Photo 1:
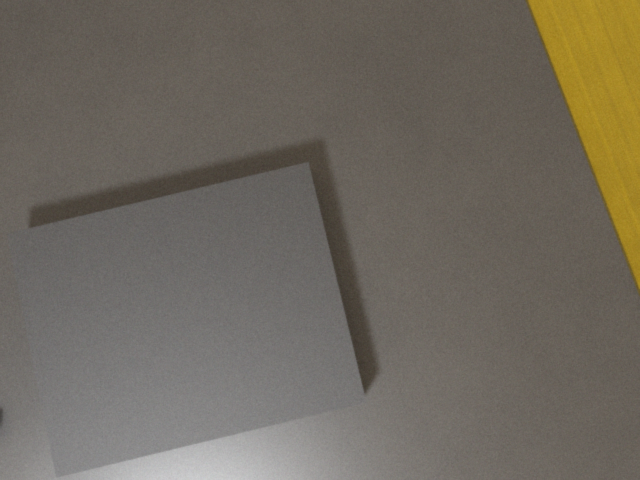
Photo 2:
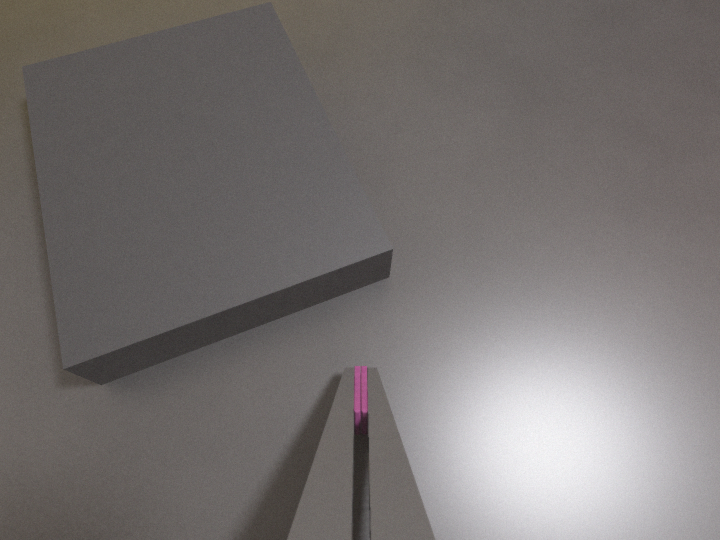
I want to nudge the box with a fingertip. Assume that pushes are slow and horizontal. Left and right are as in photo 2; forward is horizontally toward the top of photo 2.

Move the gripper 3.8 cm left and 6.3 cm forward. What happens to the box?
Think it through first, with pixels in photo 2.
The push goes from [360, 376] to [258, 209].
In photo 2, it goes mostly up.
The center of mass is at [197, 167]. Projected to the push's height, it's at [202, 177].
The push's line passes right of the center of mass.
Pushing up, right of the center of mass, turns it counterclockwise.
Answer: It slides, and turns counterclockwise by about 5° (seen from above).

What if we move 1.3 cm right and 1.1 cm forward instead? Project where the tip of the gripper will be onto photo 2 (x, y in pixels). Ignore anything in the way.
[401, 344]

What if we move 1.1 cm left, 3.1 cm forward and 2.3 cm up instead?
[324, 255]
